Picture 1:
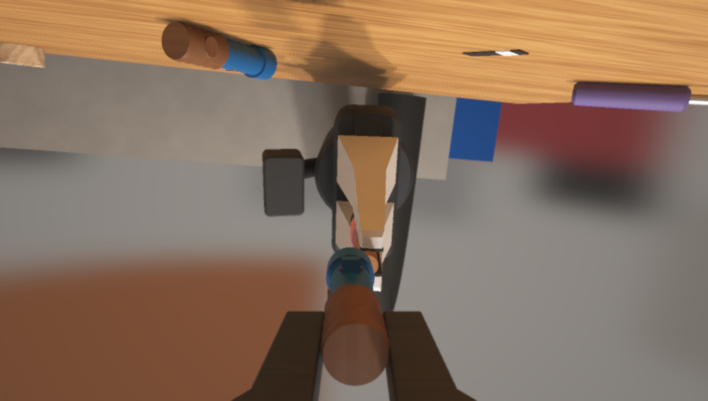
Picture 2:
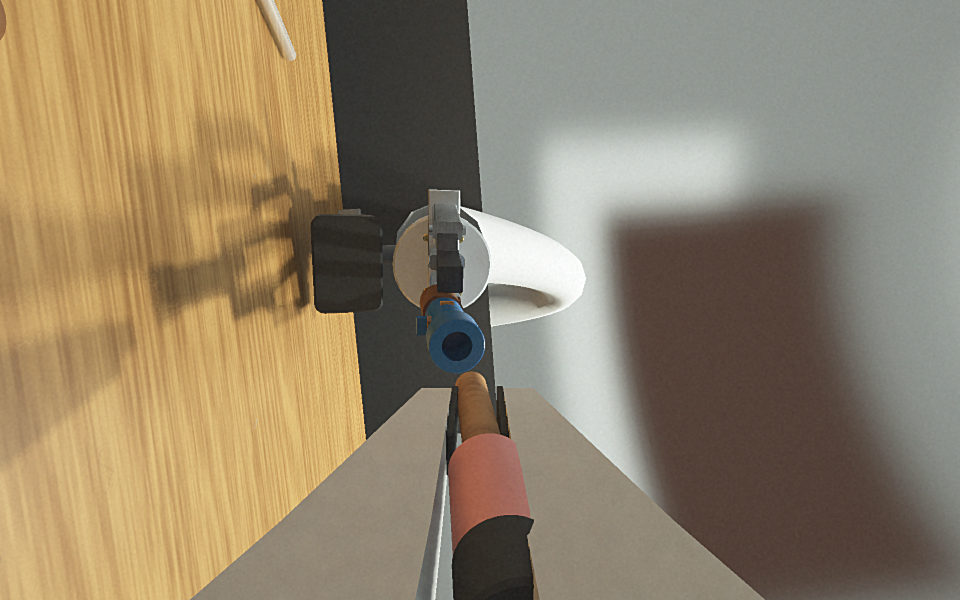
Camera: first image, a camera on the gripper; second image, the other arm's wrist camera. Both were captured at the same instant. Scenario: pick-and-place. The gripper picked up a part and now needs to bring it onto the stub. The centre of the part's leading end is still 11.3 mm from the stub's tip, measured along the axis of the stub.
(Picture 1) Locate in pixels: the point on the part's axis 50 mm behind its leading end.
(354, 330)

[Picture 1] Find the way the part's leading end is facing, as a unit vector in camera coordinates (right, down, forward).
[-0.03, -0.14, 0.99]

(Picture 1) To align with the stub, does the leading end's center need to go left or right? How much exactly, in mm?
Right, 6.7 mm

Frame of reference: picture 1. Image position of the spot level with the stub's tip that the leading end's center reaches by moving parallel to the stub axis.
(350, 258)

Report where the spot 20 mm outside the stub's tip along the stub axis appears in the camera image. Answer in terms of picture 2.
(465, 357)

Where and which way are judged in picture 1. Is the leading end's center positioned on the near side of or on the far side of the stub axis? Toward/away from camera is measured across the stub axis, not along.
Near side

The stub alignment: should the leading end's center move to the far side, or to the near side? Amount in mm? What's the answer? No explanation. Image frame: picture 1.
Far side, 3.3 mm

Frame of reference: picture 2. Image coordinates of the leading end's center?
(457, 346)

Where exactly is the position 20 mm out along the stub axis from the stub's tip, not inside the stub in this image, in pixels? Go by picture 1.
(369, 287)

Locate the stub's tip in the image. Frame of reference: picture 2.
(470, 386)

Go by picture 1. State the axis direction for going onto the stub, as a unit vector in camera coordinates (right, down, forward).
[0.00, -0.21, 0.98]

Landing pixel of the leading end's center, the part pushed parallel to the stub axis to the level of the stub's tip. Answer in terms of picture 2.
(459, 361)

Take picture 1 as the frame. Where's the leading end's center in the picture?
(349, 269)

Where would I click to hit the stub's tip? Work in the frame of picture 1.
(367, 265)

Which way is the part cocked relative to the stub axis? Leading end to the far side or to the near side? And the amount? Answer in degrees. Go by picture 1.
Far side, 4°

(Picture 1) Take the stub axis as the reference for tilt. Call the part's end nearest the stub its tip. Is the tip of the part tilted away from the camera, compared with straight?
Yes

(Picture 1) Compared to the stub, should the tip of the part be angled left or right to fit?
Right.

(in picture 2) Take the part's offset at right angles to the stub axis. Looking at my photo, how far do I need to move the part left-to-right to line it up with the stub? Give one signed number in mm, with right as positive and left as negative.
+1.7 mm

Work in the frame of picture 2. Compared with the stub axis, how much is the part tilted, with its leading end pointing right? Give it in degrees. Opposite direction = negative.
5

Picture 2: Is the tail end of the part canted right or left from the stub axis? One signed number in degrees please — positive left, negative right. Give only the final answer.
5

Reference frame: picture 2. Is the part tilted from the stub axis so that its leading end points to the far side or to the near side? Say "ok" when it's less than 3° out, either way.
ok

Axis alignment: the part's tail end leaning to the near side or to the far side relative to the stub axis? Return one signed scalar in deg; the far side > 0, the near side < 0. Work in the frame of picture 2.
1
